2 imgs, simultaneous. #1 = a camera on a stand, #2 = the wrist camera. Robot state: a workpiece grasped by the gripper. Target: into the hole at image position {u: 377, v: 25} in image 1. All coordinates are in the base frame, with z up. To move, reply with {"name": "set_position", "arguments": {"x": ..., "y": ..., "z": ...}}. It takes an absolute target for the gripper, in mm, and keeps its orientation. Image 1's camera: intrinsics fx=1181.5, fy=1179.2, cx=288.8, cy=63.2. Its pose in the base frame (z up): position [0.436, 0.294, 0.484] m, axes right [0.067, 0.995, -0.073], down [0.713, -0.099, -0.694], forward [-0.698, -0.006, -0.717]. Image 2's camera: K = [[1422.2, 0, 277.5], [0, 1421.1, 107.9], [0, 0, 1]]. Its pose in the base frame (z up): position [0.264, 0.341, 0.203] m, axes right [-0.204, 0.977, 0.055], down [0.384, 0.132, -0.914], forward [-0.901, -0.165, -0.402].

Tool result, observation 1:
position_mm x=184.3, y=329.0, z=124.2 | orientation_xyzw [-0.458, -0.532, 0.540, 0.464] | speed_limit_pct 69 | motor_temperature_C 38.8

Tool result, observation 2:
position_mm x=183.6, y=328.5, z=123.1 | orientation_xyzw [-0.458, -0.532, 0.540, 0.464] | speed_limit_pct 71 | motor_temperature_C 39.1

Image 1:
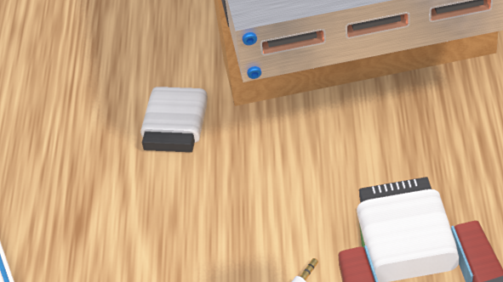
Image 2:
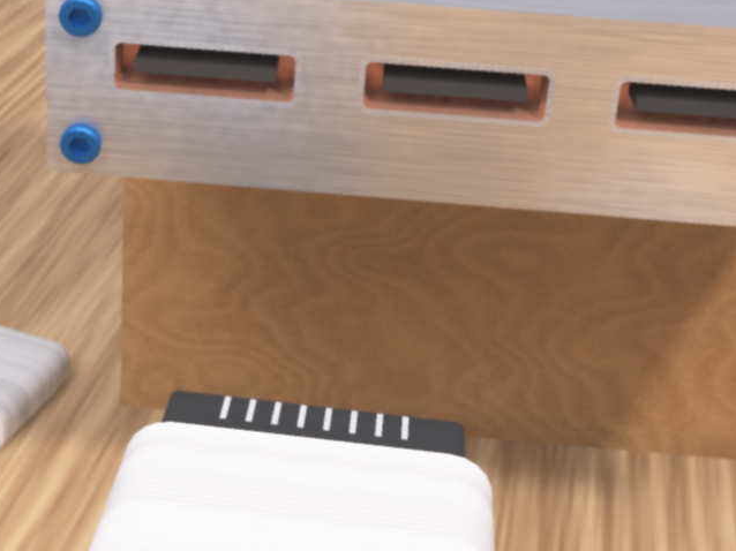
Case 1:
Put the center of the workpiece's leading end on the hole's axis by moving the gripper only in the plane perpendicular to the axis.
{"name": "set_position", "arguments": {"x": 181.2, "y": 345.7, "z": 121.2}}
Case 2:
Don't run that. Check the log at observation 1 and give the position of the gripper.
x=184.3, y=329.0, z=124.2
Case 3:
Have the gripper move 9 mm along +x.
{"name": "set_position", "arguments": {"x": 192.6, "y": 328.5, "z": 123.1}}
